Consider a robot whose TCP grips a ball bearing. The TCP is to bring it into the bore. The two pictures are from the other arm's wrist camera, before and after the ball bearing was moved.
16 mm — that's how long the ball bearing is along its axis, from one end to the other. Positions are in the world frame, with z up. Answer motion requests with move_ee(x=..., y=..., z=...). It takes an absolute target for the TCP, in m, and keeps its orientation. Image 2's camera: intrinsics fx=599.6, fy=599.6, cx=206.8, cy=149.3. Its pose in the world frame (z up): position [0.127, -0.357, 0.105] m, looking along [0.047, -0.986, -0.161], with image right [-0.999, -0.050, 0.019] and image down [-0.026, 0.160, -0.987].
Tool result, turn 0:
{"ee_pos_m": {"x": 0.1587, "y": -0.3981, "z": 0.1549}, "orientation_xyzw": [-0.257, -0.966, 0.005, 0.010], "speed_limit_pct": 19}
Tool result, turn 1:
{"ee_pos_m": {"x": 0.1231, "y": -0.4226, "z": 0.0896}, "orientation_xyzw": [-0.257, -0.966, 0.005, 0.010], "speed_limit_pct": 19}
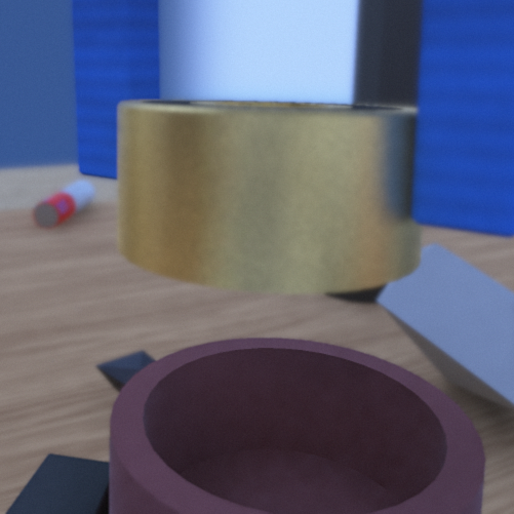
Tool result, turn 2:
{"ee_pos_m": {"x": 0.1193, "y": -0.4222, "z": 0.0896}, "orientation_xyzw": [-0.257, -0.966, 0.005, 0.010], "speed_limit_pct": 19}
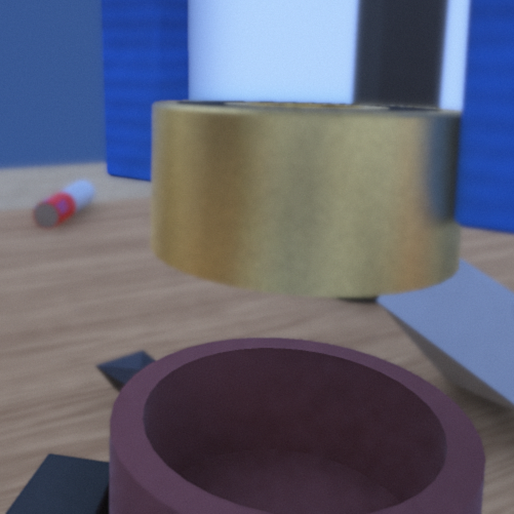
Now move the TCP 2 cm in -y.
move_ee(x=0.1193, y=-0.4422, z=0.0896)
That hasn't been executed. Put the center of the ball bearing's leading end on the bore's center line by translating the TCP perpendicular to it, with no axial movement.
move_ee(x=0.1195, y=-0.4224, z=0.0896)
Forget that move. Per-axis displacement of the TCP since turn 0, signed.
{"x": -0.0394, "y": -0.0241, "z": -0.0653}
